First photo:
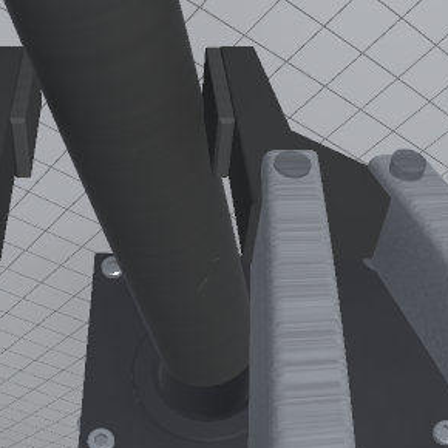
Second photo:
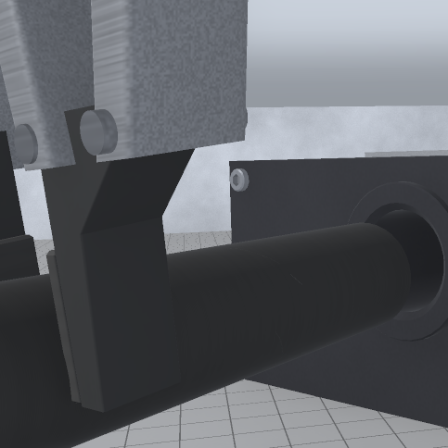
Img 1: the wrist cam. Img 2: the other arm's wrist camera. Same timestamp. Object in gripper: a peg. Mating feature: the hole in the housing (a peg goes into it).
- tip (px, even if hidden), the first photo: (209, 346)
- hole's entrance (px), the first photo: (207, 371)
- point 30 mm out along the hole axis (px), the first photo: (218, 311)
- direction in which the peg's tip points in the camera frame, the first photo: [0.25, 0.73, 0.64]
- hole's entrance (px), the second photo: (398, 261)
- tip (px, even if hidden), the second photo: (368, 273)
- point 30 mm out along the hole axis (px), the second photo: (305, 277)
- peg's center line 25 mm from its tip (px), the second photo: (307, 290)
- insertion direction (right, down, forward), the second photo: [0.64, -0.03, 0.76]
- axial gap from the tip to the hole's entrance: 11.0 mm
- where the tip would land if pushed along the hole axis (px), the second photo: (400, 267)
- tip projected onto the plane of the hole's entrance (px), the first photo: (205, 366)
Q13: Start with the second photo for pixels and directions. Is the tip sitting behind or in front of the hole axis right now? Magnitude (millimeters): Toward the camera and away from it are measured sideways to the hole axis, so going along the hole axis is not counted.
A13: 0.1 mm in front
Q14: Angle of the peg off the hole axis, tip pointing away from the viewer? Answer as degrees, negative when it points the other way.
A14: 13
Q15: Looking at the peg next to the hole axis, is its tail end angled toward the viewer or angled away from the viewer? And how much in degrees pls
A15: 13° toward
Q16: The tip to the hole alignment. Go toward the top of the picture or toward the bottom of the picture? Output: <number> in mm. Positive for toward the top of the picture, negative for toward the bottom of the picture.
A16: 1.5
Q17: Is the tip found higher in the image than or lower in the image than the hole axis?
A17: lower
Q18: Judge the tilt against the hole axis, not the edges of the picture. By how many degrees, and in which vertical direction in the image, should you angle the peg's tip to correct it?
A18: 3° down
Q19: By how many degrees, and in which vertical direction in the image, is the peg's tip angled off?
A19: 3° up
